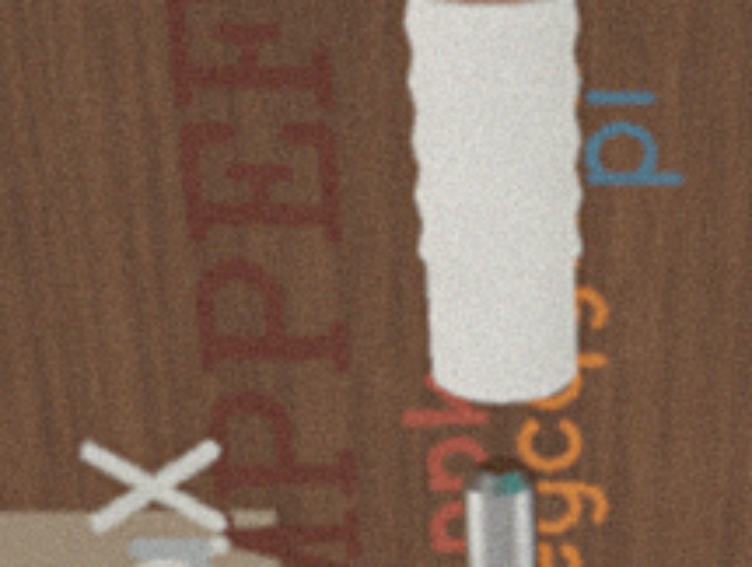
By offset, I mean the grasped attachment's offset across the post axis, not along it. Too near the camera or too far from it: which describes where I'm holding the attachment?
Too far from it.
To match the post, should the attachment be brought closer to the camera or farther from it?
Closer
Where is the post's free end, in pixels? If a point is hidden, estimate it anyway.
[499, 465]
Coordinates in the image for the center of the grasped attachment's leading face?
[505, 374]
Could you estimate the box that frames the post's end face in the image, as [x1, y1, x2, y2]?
[477, 455, 521, 475]
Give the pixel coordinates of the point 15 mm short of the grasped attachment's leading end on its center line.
[498, 183]
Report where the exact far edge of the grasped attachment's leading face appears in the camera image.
[503, 346]
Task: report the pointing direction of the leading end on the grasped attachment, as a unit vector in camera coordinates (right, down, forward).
[-0.02, 0.88, 0.48]
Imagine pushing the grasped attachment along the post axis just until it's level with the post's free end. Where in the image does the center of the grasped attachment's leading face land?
[507, 448]
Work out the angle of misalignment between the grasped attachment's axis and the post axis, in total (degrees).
0
